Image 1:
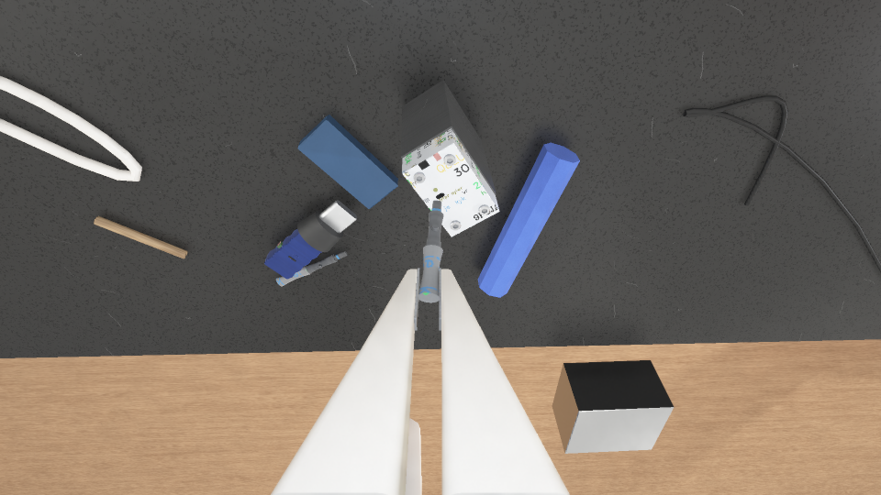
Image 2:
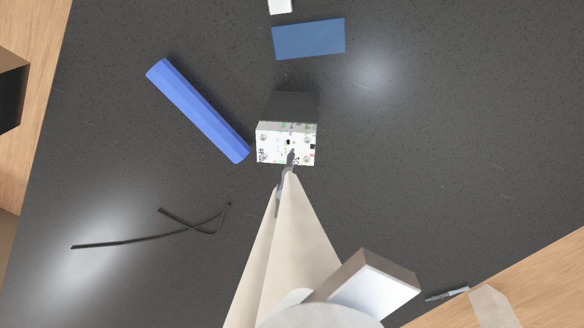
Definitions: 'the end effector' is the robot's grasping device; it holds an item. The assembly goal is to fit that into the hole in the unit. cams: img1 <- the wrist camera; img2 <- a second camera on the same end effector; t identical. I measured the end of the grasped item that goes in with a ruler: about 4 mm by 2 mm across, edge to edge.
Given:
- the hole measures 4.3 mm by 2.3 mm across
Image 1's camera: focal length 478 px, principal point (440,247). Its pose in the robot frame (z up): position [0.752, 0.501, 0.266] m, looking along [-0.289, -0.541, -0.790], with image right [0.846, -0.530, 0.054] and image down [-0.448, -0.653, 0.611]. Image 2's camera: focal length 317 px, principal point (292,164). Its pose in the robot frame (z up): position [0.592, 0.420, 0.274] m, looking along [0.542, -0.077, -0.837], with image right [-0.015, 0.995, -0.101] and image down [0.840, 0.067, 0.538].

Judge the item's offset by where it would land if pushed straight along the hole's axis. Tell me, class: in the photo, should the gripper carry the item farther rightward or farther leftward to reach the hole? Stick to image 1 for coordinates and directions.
It should carry it farther rightward.
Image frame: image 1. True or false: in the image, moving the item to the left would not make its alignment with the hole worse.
False
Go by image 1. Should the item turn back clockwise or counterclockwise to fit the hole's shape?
counterclockwise
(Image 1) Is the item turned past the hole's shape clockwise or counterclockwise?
clockwise
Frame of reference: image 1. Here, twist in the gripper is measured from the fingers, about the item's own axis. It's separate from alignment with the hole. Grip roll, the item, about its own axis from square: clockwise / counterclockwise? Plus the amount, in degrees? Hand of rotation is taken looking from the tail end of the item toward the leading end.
Can't tell exactly from this view: probably between 23 degrees clockwise and 8 degrees counterclockwise. I'd look again from closer, or from another side.
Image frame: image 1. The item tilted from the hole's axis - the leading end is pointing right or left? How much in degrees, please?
Right, 6 degrees
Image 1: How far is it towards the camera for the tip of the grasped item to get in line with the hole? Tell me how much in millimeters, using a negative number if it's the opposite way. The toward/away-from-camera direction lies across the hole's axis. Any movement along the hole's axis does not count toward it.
-3.5
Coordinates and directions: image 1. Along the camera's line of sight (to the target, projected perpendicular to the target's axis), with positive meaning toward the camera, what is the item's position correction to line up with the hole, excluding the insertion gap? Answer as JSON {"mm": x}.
{"mm": -3.5}
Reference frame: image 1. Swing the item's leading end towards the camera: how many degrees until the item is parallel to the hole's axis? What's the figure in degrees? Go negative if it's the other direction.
-3
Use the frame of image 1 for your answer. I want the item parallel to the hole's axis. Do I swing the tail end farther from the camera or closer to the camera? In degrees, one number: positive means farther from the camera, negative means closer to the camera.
-3
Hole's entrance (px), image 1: (440,195)
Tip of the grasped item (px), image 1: (437,202)
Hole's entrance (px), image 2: (288,142)
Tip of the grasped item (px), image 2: (292,150)
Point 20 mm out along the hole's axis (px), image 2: (284,156)
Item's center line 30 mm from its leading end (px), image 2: (287,170)
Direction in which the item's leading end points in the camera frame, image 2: [0.09, -0.44, 0.89]
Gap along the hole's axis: 10.7 mm
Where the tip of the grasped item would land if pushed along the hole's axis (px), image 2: (293,142)
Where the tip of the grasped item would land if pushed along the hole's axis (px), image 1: (436,189)
